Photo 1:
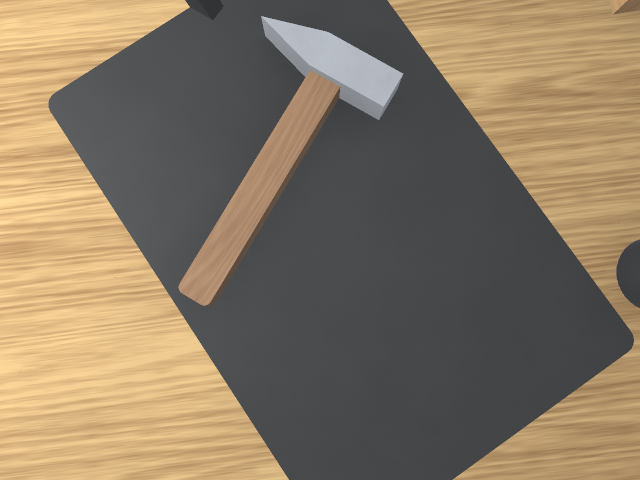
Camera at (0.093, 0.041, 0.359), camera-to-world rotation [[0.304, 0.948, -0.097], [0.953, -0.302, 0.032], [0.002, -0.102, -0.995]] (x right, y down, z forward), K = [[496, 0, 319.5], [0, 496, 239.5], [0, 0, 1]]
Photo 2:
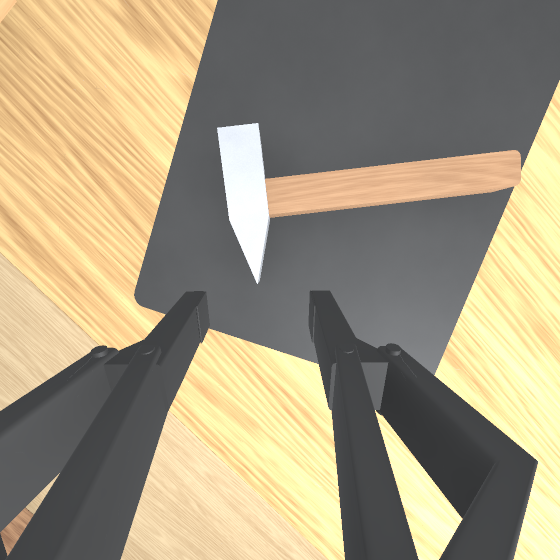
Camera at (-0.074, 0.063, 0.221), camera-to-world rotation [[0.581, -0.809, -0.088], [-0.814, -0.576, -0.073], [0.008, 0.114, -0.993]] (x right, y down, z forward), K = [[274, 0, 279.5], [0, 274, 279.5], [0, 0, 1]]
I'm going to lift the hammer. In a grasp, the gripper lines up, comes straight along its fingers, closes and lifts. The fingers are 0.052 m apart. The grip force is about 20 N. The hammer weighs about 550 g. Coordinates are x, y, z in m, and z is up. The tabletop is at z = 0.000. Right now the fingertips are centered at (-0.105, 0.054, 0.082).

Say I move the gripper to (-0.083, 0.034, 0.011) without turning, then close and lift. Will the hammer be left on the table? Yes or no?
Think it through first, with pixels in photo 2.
Open fingertips: (268, 281) and (335, 280)
Their height above the table: 0.011 m
Way in: a finger hits the hammer at (257, 284).
Answer: Yes
